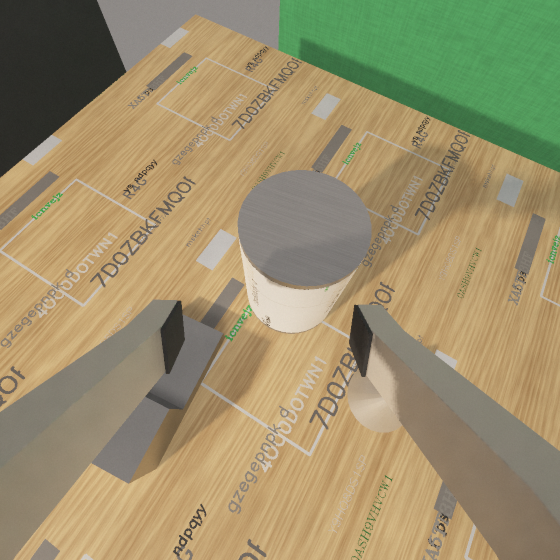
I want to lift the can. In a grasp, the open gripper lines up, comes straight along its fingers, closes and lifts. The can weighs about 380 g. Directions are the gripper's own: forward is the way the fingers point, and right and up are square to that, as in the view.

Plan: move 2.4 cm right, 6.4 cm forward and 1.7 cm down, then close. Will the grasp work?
No
